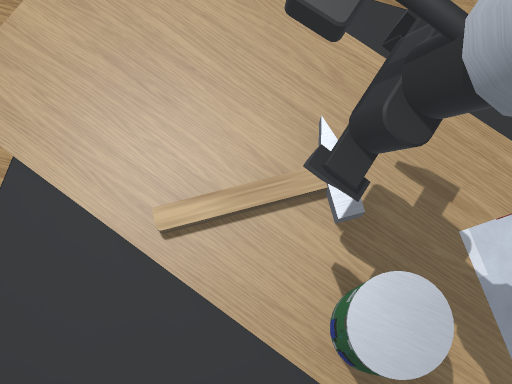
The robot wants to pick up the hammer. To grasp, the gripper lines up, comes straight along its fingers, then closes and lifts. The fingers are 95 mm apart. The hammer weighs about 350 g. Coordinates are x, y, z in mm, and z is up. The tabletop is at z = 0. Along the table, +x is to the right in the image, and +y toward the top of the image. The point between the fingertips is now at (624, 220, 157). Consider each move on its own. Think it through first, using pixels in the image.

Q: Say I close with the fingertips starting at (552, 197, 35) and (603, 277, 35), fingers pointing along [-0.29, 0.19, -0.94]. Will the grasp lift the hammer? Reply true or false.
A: Open fingertips: (248, 184) and (307, 94)
Their height above the table: 35 mm
Way in: clear.
Between the pads: nothing. They close 15 mm short of it.
Answer: false

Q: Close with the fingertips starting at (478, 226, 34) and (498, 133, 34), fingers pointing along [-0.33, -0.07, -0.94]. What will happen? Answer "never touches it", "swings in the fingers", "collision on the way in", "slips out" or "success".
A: Open fingertips: (161, 151) and (182, 260)
Their height above the table: 34 mm
Way in: clear.
Between the pads: nothing. They close 14 mm short of it.
Answer: never touches it

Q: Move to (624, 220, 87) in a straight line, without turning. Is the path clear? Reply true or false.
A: Path of the gripper's tip: (354, 108) to (340, 139)
Height above the table: 157 mm to 87 mm
Nothing is in the way.
Answer: true

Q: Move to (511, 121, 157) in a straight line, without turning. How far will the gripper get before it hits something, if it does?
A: Path of the gripper's tip: (354, 108) to (181, 254)
Height above the table: 157 mm to 157 mm
Nothing is in the way.
Answer: All the way

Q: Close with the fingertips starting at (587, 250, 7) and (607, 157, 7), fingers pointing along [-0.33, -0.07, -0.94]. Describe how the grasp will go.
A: Open fingertips: (288, 134) and (312, 236)
Their height above the table: 7 mm
Way in: clear.
The fingers overlap it by 14 mm from their tips.
Width at the pads: 21 mm
Once gripped, the pads press on it head-on.
Weight: about 350 g
Center of mass: (328, 179)
The pads can hold that.
Answer: It's held firmly, and lifts cleanly.

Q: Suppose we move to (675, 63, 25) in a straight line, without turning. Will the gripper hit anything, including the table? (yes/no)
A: Path of the gripper's tip: (354, 108) to (399, 347)
Height above the table: 157 mm to 25 mm
After 89 mm, a finger hits the can at (355, 295).
Answer: yes
